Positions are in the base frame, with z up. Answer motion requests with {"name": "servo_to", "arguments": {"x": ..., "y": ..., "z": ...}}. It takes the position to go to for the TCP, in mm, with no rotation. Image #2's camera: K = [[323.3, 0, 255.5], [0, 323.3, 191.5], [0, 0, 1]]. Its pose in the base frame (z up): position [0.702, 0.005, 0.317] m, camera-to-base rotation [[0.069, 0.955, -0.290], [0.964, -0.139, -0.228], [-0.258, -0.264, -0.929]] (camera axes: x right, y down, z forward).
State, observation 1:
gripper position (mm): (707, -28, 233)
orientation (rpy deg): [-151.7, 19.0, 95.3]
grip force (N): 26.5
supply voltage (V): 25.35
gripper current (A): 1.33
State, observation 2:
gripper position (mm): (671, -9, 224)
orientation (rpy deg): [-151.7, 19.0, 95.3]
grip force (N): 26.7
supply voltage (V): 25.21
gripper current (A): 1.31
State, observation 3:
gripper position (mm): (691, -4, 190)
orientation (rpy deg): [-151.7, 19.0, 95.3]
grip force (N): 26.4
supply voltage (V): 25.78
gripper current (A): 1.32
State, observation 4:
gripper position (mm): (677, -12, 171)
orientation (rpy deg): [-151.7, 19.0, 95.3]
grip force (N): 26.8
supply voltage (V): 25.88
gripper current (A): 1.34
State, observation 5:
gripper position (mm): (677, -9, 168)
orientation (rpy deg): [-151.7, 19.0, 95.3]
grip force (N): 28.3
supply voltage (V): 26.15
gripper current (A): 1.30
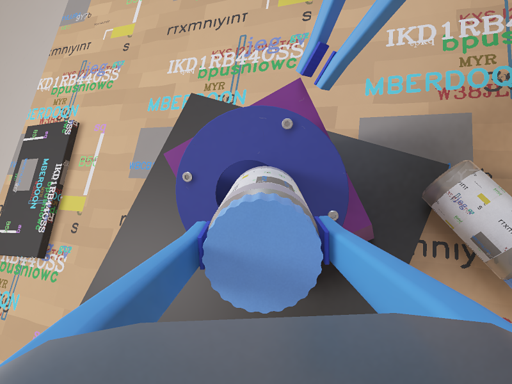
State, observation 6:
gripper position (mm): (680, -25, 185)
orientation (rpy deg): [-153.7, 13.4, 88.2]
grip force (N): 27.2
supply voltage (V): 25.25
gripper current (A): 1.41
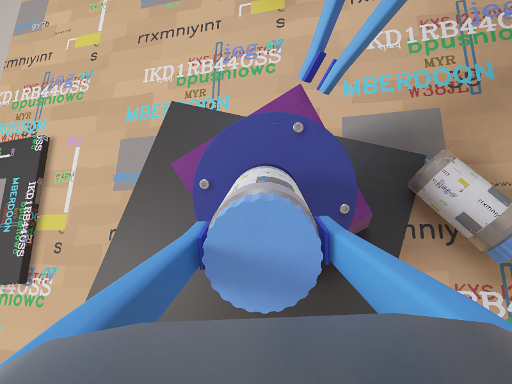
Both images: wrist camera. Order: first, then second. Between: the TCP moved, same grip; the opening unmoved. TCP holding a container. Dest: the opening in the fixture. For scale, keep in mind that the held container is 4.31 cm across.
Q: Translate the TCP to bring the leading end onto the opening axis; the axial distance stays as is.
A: {"name": "servo_to", "arguments": {"x": 681, "y": -24, "z": 185}}
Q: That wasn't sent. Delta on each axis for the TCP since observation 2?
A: (9, -16, -39)
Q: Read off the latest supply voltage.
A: 25.25 V
